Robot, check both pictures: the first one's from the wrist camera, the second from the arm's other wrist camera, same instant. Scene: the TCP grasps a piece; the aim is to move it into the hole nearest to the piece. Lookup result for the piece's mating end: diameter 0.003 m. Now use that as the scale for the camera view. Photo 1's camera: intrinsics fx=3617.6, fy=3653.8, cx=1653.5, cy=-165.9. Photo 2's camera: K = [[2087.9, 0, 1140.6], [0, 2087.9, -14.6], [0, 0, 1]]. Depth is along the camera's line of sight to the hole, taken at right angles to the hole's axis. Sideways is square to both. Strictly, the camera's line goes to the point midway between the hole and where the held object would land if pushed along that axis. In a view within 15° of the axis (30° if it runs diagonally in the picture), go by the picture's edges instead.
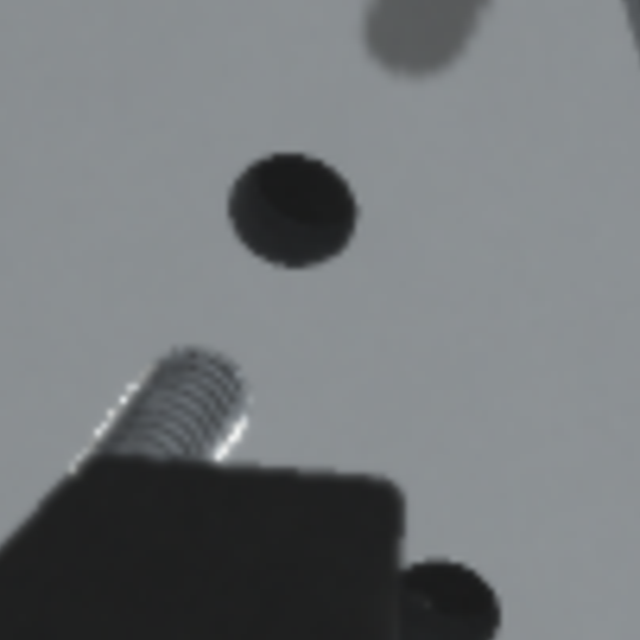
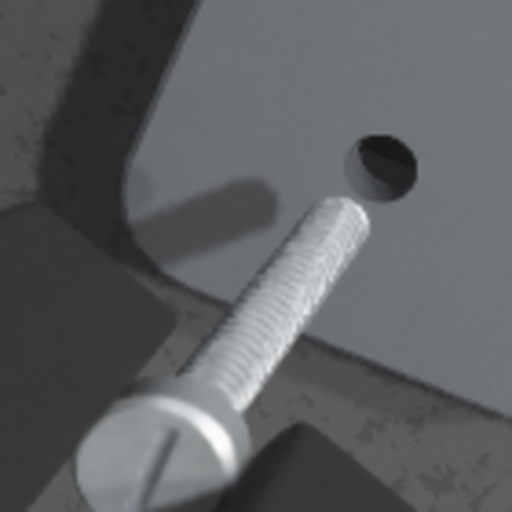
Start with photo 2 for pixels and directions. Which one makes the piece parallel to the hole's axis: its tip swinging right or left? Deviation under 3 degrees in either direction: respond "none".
none

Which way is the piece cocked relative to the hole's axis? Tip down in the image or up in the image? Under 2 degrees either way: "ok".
up

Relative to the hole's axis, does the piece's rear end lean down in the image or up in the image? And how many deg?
down, 3 degrees

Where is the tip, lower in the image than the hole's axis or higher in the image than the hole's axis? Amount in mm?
higher, 0.5 mm
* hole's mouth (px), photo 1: (292, 211)
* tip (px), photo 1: (197, 394)
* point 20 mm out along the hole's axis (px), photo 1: (91, 543)
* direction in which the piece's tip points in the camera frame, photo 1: [-0.09, -0.26, 0.96]
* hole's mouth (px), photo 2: (380, 168)
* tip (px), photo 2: (337, 223)
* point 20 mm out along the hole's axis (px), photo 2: (262, 311)
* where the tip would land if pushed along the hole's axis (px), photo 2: (391, 158)
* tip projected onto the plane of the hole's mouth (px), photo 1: (291, 236)
